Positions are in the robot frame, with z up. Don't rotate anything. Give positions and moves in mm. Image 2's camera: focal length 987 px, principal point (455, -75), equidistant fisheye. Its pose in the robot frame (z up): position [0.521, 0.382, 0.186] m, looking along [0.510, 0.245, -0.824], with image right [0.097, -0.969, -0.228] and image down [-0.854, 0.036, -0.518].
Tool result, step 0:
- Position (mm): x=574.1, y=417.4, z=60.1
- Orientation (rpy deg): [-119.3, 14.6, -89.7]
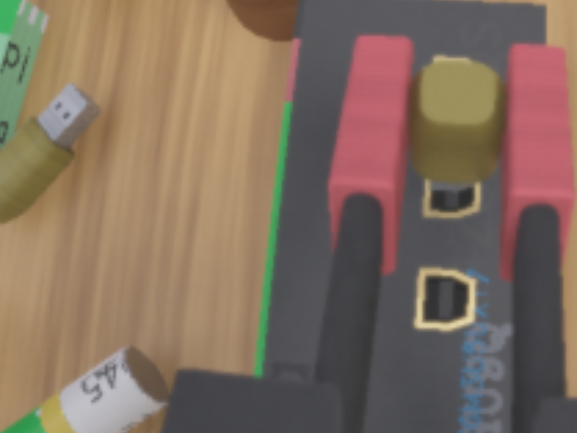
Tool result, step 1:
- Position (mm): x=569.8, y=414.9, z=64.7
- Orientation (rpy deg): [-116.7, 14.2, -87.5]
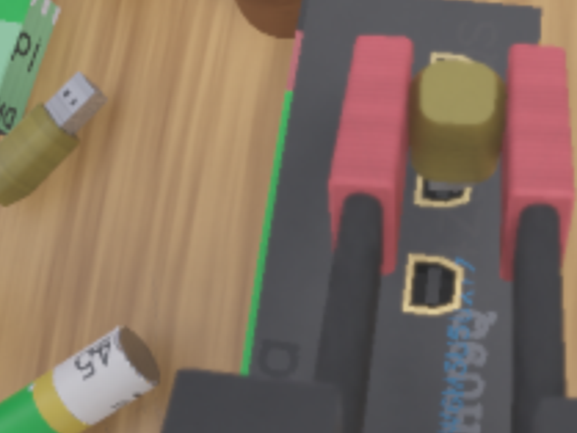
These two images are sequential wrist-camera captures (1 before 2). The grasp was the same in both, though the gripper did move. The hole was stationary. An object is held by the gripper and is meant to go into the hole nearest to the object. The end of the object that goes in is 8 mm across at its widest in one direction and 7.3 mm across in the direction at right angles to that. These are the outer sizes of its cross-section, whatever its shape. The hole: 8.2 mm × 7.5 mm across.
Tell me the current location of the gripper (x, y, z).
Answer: x=569.8, y=414.9, z=64.7
